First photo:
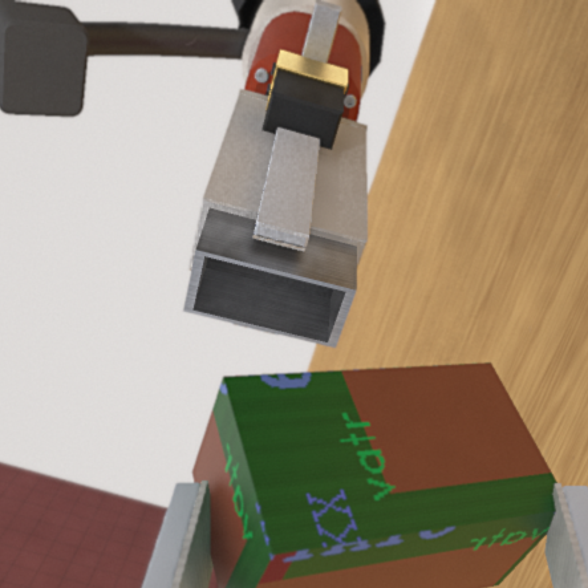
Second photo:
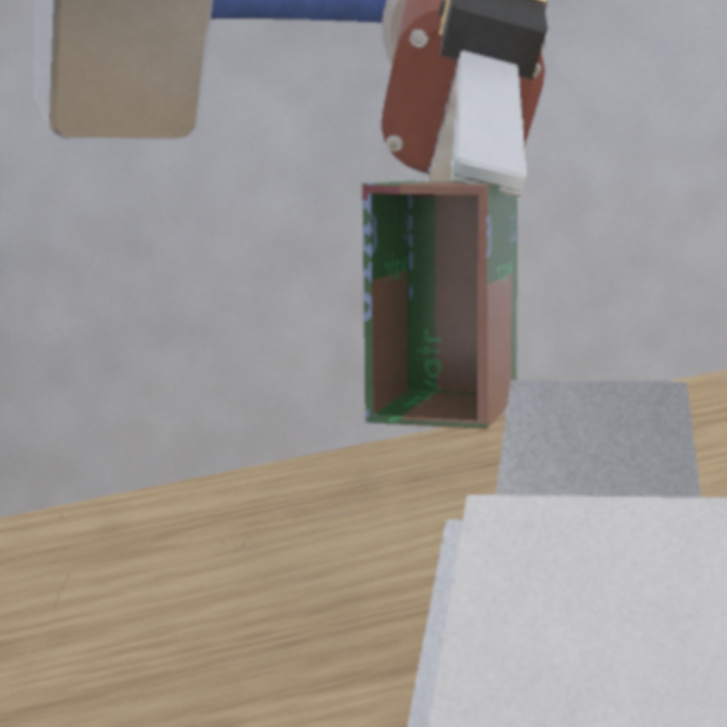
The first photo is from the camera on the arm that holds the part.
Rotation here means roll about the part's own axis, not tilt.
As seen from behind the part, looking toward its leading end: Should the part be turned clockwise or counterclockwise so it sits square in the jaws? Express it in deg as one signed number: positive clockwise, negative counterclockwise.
-21
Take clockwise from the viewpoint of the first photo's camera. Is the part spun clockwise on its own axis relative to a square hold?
yes
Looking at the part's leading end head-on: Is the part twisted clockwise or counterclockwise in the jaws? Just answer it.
counterclockwise
